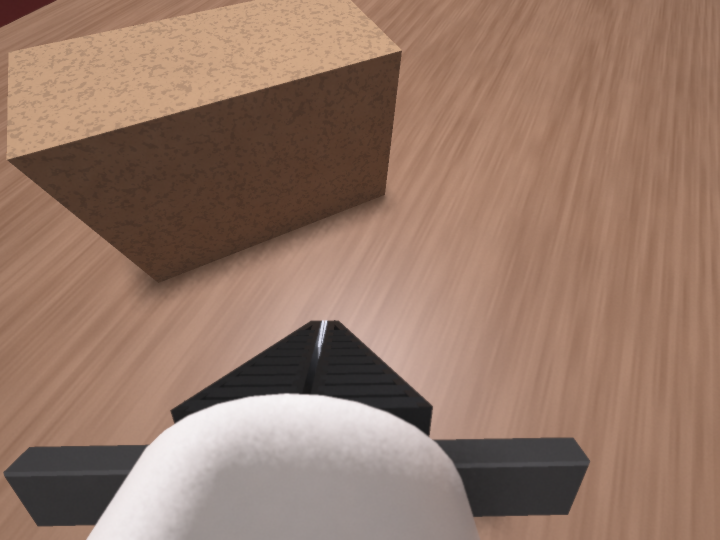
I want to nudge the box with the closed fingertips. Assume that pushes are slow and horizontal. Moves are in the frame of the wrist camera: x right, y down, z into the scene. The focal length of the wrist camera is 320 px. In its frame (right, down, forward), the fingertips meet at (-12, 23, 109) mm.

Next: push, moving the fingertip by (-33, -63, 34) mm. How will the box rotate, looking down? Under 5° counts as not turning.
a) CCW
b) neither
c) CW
b

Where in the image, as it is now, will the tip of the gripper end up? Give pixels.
(260, 180)

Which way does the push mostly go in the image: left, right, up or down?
up

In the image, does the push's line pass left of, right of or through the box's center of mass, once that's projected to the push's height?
Through it

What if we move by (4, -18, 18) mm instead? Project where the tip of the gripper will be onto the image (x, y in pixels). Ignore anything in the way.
(340, 282)

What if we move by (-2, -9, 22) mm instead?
(327, 305)
